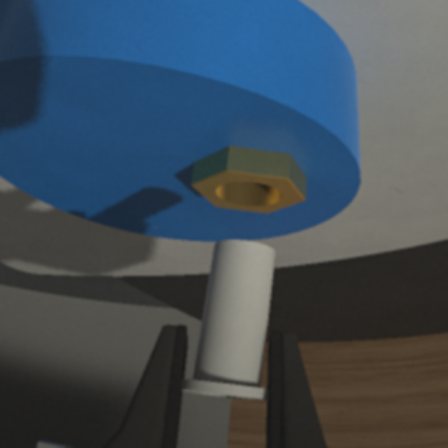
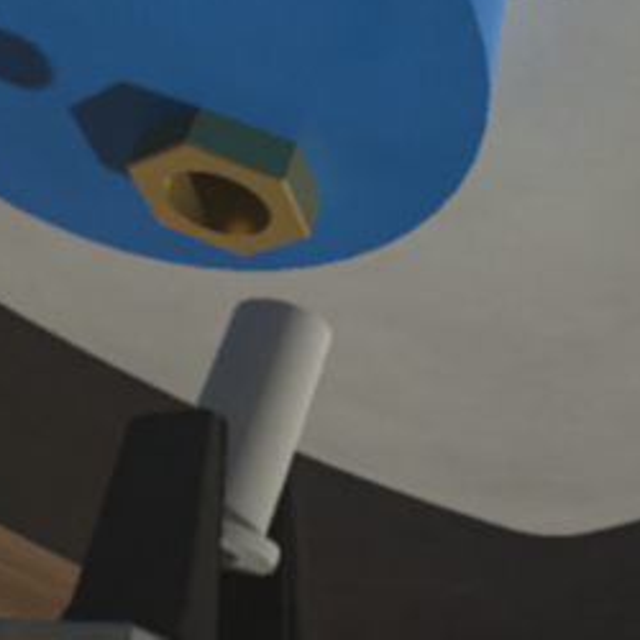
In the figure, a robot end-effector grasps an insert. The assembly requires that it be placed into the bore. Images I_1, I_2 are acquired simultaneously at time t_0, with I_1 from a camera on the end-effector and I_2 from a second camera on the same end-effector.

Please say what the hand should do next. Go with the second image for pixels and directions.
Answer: Move the insert 13.0 mm to the left and 8.6 mm further from the camera. Then guide it straight in.
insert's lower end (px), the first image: x=244, y=249
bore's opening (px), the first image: x=248, y=194
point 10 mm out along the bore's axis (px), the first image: x=245, y=233
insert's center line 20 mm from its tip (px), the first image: x=231, y=345
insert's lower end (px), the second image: x=282, y=324
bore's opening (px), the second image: x=216, y=204
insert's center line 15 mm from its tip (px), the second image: x=243, y=431
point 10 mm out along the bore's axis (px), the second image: x=192, y=263
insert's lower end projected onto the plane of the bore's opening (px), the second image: x=320, y=204
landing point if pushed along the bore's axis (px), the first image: x=251, y=167
